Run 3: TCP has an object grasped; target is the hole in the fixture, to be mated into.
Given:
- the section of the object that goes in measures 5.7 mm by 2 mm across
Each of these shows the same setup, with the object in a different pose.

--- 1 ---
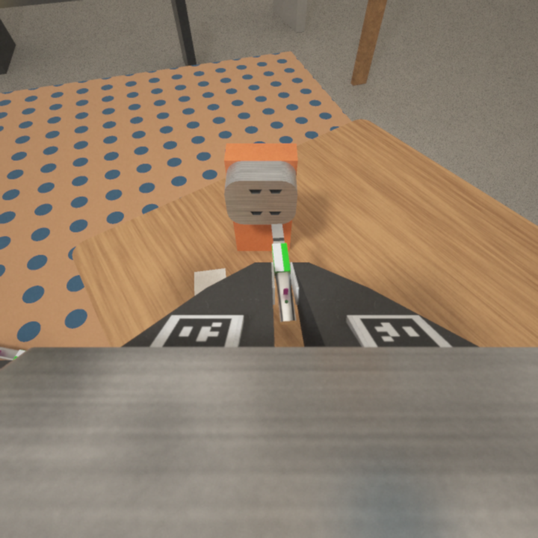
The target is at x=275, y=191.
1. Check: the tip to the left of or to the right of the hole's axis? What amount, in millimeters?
Right, 0.3 mm
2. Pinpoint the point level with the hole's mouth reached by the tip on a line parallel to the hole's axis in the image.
x=276, y=200
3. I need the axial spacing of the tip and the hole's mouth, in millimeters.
18.6 mm

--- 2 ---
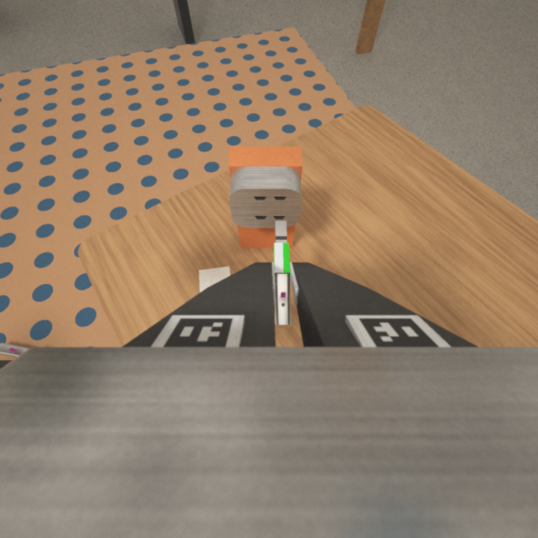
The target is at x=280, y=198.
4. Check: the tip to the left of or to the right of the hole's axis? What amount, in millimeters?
0.0 mm
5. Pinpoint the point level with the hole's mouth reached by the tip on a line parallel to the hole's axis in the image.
x=280, y=198
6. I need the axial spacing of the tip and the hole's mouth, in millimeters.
16.4 mm
